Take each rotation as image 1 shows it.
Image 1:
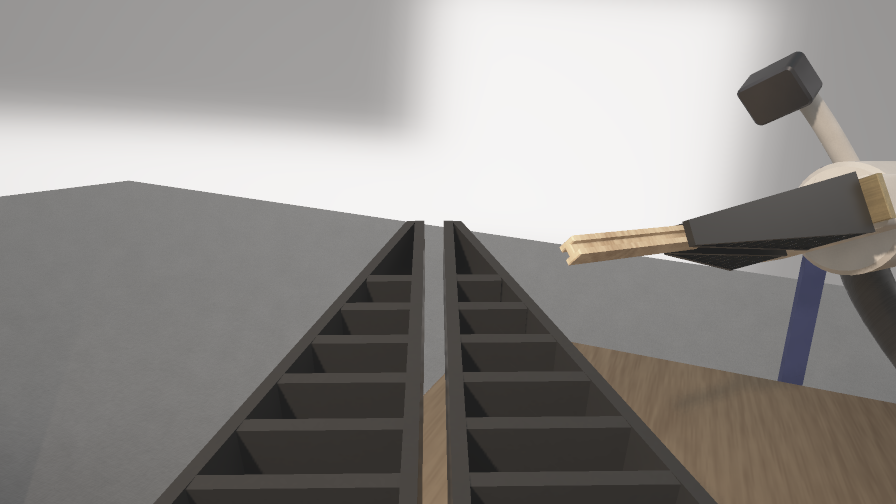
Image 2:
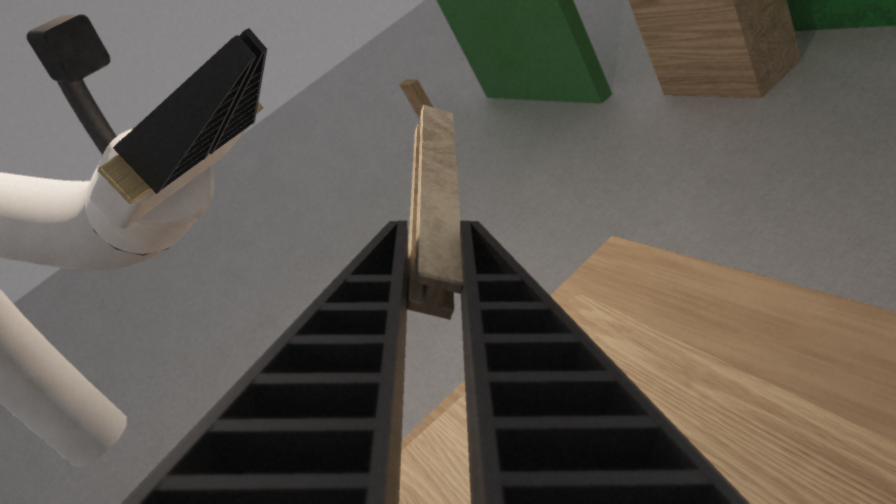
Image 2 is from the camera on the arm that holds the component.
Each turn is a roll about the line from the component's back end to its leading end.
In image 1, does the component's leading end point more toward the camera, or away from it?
Toward
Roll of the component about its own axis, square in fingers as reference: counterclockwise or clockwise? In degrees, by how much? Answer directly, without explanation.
Counterclockwise, 17°
